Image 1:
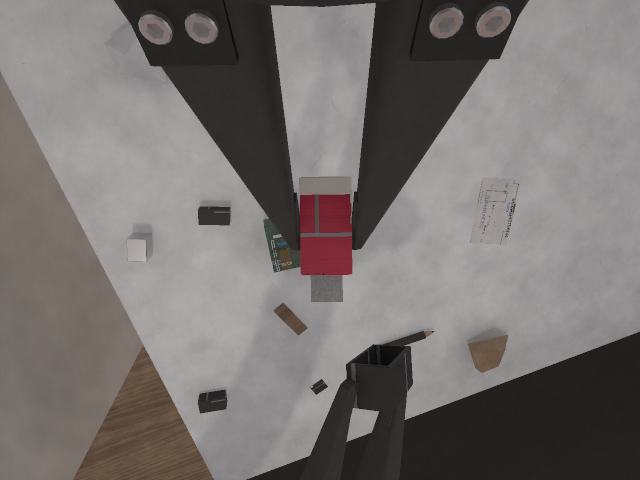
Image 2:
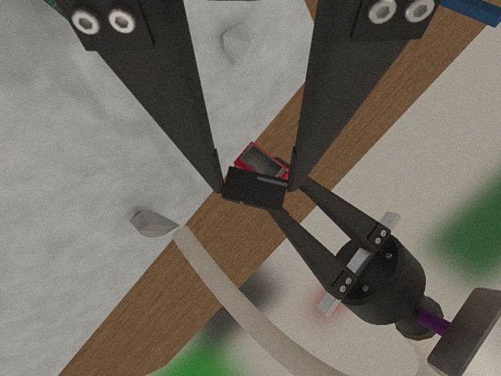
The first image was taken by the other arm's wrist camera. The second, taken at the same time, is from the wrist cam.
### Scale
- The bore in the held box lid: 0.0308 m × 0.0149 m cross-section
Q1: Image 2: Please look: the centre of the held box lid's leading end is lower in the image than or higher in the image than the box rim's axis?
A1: Lower
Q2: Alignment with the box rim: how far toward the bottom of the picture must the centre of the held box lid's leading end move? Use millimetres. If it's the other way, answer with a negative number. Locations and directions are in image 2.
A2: -25.0
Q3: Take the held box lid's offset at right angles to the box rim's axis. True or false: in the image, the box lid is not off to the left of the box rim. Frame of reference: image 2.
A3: False
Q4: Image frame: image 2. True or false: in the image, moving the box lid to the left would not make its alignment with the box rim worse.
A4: False
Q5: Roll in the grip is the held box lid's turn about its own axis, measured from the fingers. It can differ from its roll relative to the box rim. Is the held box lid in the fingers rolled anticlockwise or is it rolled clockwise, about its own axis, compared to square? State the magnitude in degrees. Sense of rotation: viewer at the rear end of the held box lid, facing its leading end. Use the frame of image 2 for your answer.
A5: Clockwise, 15.4°
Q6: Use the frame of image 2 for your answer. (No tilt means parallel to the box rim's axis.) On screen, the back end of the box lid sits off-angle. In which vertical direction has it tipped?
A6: Down
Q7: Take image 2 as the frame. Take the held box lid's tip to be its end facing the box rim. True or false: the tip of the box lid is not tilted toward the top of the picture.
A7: False
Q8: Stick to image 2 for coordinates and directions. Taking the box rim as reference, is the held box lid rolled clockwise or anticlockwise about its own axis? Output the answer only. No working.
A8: Anticlockwise
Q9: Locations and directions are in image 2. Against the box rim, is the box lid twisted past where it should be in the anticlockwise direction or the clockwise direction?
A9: anticlockwise
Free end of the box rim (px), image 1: [326, 297]
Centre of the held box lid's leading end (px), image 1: [380, 354]
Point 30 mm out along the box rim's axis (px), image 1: [327, 364]
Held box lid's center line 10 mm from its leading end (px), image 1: [381, 378]
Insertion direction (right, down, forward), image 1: [-0.01, -1.00, 0.03]
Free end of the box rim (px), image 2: [262, 162]
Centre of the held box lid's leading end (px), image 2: [255, 192]
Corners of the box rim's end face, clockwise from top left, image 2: [252, 142], [284, 167], [272, 182], [239, 156]
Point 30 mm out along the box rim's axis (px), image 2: [262, 148]
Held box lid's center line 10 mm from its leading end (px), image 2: [255, 190]
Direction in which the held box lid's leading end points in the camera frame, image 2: [0.04, 0.15, 0.99]
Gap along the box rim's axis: 22.4 mm
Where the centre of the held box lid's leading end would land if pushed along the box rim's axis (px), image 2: [255, 198]
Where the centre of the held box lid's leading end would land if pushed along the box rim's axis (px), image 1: [379, 300]
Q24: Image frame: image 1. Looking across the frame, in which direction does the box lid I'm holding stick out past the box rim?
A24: To the right.
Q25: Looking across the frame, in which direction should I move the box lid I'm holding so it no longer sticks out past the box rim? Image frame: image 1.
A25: To the left.
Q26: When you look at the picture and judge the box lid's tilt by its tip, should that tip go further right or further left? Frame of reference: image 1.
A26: The tip should go further right.
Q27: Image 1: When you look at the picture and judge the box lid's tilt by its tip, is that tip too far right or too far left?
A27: The tip is too far left.
